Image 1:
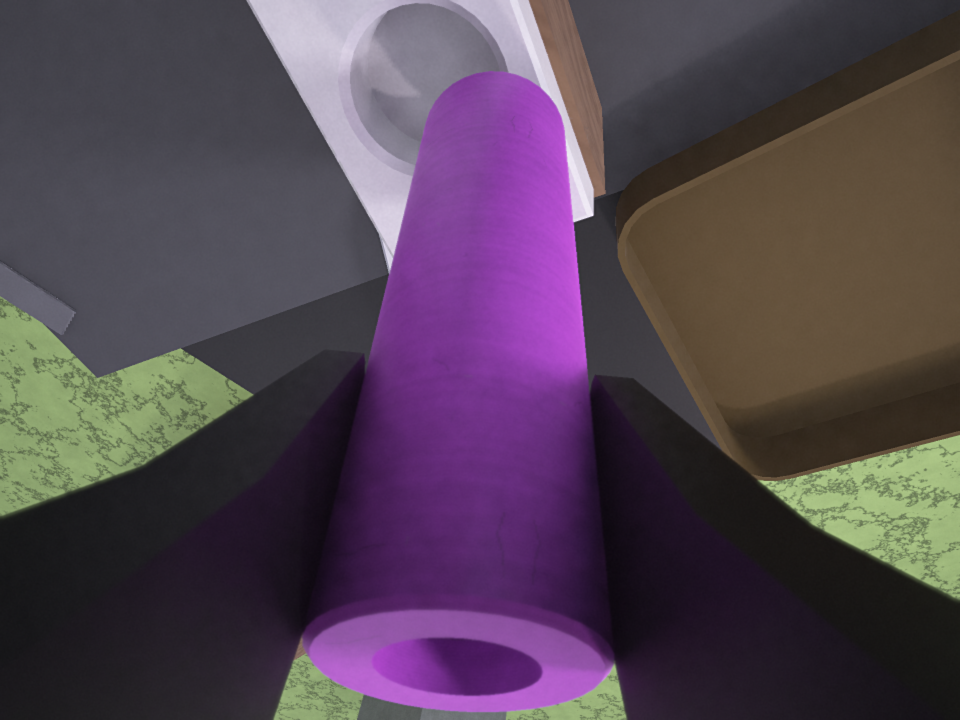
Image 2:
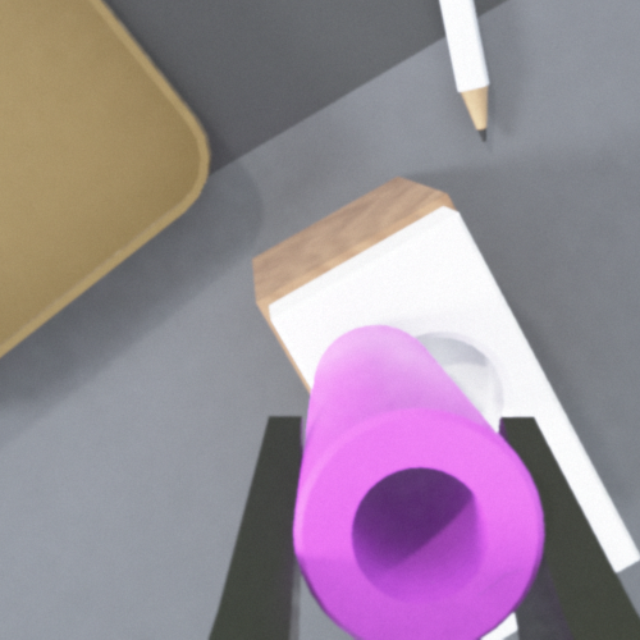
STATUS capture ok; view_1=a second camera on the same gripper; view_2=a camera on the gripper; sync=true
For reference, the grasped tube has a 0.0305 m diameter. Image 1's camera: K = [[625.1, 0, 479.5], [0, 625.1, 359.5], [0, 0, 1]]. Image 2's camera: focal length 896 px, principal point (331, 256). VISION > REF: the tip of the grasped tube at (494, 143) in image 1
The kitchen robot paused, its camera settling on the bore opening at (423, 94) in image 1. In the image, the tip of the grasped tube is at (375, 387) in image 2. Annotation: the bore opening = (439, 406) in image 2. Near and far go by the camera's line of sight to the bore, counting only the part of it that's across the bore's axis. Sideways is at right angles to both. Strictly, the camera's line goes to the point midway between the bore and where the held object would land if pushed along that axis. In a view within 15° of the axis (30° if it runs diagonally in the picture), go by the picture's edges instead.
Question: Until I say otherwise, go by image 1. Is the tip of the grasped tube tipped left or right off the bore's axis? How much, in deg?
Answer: Left, 8 degrees

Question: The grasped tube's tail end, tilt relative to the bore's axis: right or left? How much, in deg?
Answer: Right, 8 degrees

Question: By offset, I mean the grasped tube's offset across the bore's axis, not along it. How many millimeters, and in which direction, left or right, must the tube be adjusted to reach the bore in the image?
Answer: 18.1 mm, left

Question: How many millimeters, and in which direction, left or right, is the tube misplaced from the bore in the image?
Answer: 18.1 mm, right

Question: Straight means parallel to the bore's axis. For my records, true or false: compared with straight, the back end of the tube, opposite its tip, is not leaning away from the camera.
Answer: False

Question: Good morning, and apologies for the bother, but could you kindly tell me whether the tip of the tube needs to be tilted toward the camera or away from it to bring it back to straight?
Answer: Away
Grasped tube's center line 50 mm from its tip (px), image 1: (483, 292)
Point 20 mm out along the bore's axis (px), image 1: (401, 123)
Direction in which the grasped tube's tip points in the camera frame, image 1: [0.05, -0.72, 0.69]
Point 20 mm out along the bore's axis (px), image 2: (459, 433)
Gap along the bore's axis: 4.9 mm
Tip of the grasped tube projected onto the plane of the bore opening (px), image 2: (372, 381)
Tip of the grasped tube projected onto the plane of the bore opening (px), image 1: (496, 135)

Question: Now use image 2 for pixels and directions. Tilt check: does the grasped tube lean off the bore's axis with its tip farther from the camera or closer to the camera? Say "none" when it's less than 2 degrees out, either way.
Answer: Farther
